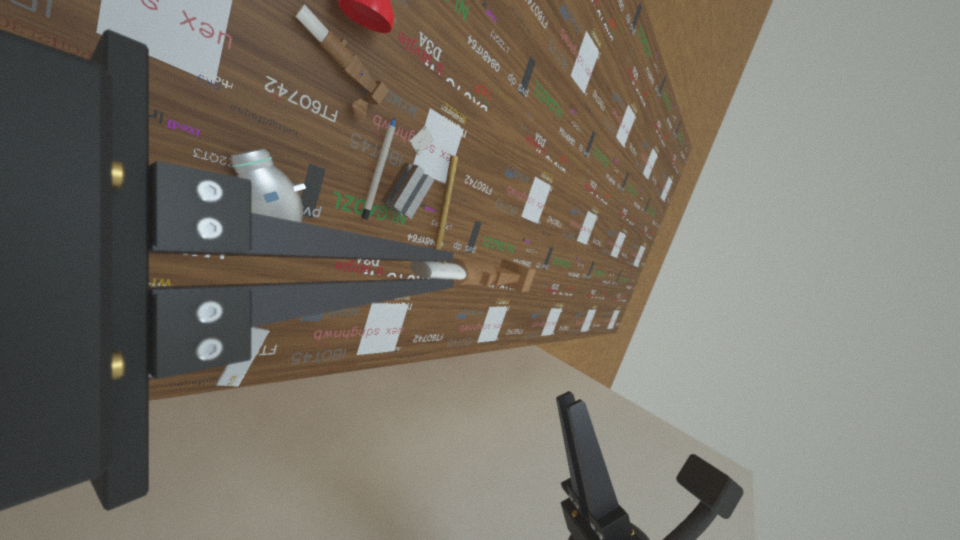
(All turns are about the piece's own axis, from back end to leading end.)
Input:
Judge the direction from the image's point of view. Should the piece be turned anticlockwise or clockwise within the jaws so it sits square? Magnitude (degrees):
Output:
20° anticlockwise
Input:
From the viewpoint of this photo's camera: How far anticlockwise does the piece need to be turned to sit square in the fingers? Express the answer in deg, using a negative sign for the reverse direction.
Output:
20
